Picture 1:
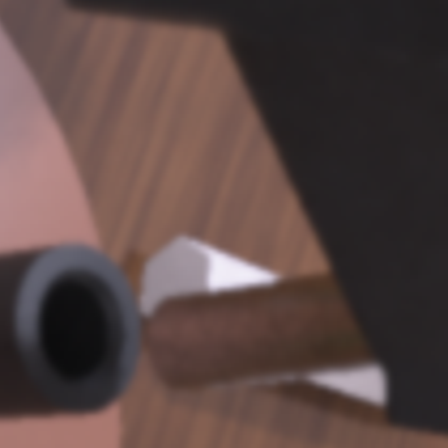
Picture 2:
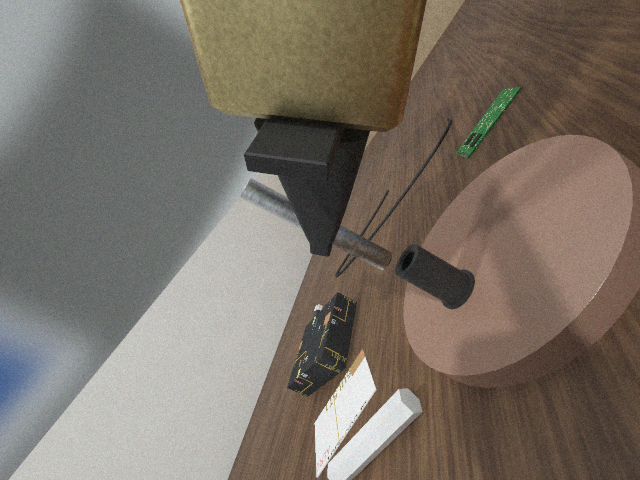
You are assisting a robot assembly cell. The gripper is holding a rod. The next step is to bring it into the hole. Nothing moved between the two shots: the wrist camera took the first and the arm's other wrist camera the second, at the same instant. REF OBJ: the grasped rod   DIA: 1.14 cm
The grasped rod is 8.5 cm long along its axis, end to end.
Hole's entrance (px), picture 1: (82, 328)
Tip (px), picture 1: (174, 344)
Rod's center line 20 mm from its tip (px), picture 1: (318, 325)
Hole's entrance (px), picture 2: (406, 259)
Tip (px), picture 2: (386, 261)
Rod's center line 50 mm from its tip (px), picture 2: (306, 219)
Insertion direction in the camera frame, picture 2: [0.86, 0.48, 0.15]
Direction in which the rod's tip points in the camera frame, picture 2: [0.87, 0.45, 0.18]
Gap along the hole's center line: 8.2 mm
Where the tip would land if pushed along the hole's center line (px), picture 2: (398, 268)
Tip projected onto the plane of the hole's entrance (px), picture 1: (121, 349)
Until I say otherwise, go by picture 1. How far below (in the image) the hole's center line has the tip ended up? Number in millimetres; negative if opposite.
2.8
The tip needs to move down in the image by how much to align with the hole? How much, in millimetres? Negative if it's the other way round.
-2.8
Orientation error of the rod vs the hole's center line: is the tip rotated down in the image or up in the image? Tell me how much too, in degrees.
Down, 2.0°
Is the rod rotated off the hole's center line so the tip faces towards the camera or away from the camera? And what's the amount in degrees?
Towards, 1.9°
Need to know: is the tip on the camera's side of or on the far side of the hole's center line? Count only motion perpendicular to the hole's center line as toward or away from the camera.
Far side
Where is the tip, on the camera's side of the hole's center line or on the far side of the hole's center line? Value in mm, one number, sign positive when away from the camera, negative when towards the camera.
6.1
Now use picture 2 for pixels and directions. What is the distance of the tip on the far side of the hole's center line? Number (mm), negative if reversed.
2.9
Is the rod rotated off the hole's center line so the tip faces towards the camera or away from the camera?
Away
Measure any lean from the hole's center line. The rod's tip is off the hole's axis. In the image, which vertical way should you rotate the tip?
Down
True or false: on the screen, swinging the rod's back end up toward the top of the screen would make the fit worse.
False
